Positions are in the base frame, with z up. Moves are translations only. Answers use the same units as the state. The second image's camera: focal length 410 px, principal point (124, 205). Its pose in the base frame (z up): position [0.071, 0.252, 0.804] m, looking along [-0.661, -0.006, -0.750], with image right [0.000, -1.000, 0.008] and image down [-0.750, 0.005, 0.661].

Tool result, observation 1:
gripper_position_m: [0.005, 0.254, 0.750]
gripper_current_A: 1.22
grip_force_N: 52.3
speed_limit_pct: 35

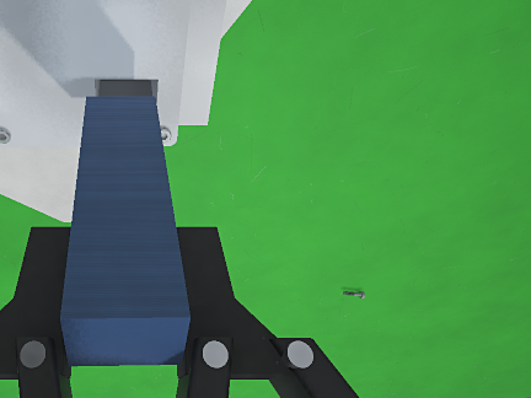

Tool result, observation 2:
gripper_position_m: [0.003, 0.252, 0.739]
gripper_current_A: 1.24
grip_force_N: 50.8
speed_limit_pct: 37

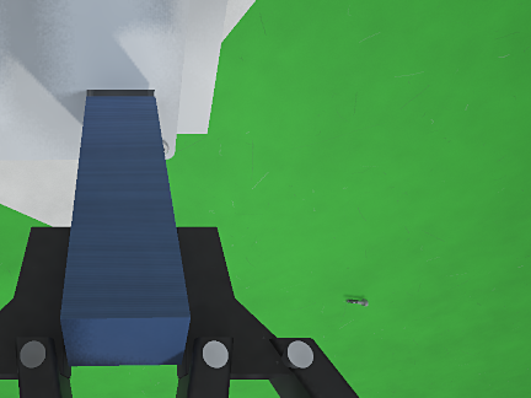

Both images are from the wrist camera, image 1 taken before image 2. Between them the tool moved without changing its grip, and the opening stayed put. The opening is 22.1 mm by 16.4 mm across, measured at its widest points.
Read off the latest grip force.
50.8 N
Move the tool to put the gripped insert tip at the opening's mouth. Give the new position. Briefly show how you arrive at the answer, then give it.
Now at [0.003, 0.252, 0.739]
Move by [0.000, 0.000, -0.005]
x: 0.003 + 0.000 = 0.003
y: 0.252 + 0.000 = 0.252
z: 0.739 - 0.005 = 0.734
So: [0.003, 0.252, 0.734]
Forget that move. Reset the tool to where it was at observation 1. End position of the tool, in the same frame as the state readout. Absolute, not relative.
[0.005, 0.254, 0.750]
